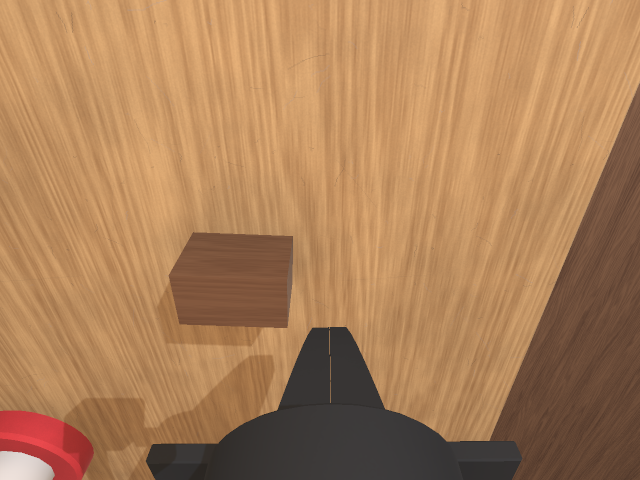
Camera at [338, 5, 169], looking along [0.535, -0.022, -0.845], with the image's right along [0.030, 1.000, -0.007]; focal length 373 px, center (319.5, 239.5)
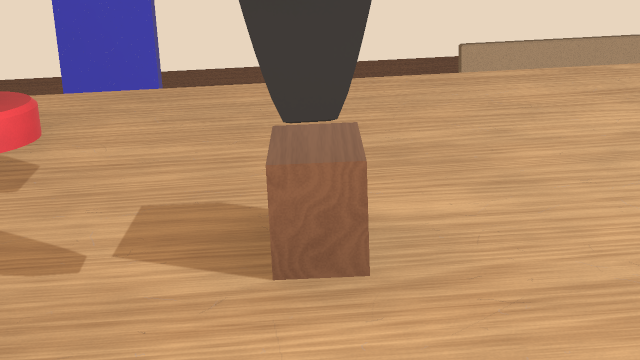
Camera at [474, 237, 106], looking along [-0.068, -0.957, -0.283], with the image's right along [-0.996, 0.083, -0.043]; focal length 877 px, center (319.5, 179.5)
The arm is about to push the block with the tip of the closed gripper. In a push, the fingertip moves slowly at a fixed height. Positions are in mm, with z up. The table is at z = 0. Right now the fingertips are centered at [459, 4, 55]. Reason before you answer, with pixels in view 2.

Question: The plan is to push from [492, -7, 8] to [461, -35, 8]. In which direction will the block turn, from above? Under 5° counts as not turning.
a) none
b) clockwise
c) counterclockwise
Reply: Center of mass: [317, 195]
Path: [205, 272] to [302, 233]
The line of the push goes through the center of mass.
The fingertip meets that side 47° from head-on, so it slides along it, and the force ends up right of the center of mass.
That turns it counterclockwise.
Answer: c
